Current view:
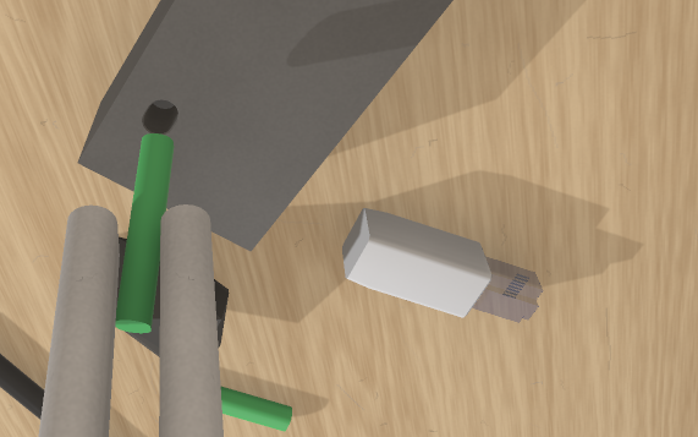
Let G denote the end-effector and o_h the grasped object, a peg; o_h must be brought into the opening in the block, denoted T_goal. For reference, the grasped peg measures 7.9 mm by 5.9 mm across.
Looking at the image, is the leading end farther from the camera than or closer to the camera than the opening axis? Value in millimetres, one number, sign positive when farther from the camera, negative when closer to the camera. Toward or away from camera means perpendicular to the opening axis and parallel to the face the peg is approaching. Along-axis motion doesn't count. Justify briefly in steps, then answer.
Leading end at (157, 143), opening at (160, 117)
Gap along the axis ≈ 14.1 mm
Pushed straight in, it lands at (166, 106)
Its miss has a component of 12.2 px closer to the camera
Scale that way ≈ 4.31 px/mm
Offset = 12.2 / 4.31 = 2.8 mm
Answer: -2.8

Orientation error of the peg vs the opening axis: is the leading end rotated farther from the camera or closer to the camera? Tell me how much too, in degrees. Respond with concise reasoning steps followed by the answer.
If it were straight, the peg would be seen about 32° from end-on
It's seen about 63° from end-on
Its tail end leans 63 - 32 = 31° farther from the camera, so its leading end points closer to the camera
Answer: Closer, 31°

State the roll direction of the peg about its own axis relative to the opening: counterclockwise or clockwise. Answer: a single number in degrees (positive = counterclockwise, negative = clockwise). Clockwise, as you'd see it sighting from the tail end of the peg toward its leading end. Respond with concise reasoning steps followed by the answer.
Across its leading end, its midline runs from (142, 142) to (173, 145)
Matched to the opening, that would run from (143, 139) to (172, 148)
So it's rolled about 27° counterclockwise
Answer: 27

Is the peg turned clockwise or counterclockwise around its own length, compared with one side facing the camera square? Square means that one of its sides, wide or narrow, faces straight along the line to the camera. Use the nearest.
Counterclockwise

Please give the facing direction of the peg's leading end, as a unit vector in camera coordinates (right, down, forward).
[0.11, -0.87, 0.49]

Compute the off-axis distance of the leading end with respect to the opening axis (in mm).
2.9 mm
